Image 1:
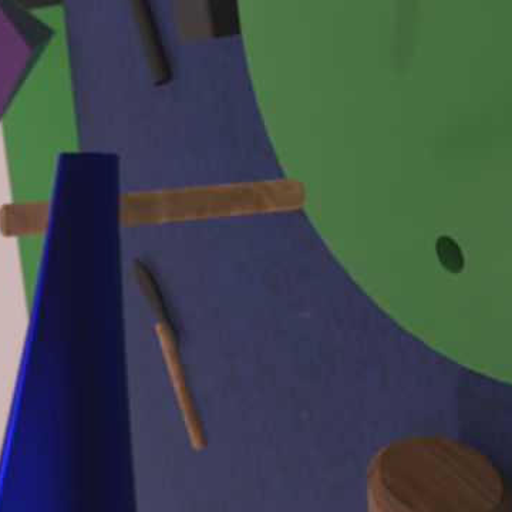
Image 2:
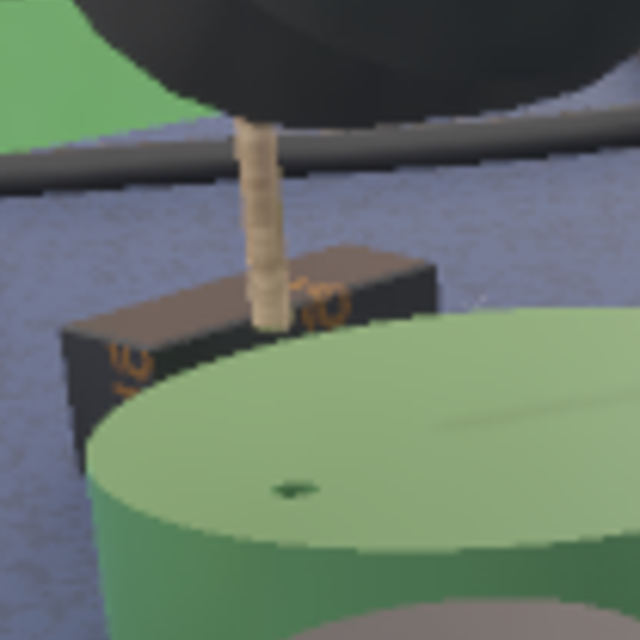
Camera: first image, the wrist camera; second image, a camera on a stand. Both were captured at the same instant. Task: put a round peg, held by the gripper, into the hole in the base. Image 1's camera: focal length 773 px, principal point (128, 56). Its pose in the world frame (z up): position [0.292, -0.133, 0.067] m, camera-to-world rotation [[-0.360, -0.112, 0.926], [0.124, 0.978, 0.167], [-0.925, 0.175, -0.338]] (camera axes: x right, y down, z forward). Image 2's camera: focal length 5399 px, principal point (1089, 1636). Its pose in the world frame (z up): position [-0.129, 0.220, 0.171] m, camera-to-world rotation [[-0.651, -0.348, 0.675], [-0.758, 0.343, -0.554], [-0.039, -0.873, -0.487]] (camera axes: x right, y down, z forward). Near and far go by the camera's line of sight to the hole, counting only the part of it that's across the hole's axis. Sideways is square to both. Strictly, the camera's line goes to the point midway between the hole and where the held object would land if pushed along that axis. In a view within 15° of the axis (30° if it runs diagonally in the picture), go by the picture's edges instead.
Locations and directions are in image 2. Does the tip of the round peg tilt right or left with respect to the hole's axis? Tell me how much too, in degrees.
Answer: 1.4 deg left
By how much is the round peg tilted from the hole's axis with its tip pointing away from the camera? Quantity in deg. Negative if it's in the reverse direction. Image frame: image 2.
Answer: -10.2
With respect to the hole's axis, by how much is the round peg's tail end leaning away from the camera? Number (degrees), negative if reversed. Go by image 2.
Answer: +10.2
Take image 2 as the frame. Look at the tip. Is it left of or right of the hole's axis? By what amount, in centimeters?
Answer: 0.0 cm
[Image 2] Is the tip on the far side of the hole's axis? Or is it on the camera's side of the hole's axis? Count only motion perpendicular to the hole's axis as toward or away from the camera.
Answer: far side
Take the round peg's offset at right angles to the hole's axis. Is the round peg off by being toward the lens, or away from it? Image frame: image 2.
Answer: Away from the lens, 16 mm.
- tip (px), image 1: (300, 193)
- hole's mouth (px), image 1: (449, 254)
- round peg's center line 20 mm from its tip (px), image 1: (165, 205)
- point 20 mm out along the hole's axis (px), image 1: (323, 296)
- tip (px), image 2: (273, 330)
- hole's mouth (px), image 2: (295, 489)
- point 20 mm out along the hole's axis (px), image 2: (274, 308)
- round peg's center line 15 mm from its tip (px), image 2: (260, 190)
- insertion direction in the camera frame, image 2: [0.04, 0.87, 0.49]
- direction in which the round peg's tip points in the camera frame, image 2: [0.04, 0.95, 0.32]
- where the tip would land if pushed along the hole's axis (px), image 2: (286, 448)
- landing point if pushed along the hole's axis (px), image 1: (377, 171)
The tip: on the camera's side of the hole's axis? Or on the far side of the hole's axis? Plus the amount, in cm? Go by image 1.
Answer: 0.8 cm to the far side
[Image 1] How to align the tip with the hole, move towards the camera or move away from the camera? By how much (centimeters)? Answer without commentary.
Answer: 0.8 cm towards
